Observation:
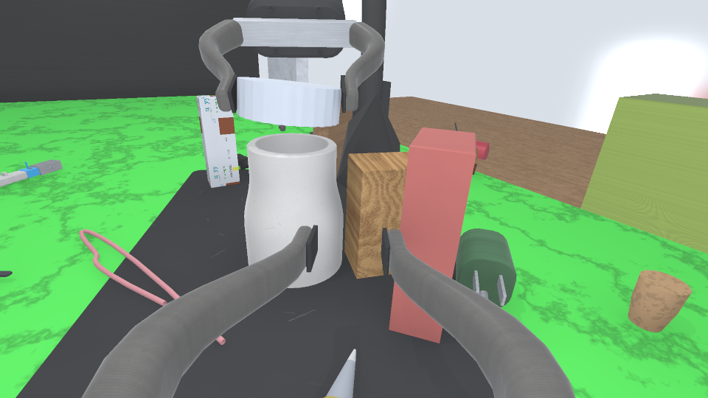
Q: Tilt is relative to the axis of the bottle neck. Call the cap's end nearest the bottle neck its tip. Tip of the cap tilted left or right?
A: Left

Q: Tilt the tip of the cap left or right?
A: Right

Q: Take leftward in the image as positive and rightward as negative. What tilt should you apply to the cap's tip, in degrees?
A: -5°

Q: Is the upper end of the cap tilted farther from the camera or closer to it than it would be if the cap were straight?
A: farther

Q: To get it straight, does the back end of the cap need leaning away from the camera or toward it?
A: Toward the camera

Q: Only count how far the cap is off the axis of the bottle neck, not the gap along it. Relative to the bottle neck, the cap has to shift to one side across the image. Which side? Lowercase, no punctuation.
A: right

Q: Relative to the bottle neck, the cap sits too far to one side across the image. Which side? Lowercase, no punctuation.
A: left
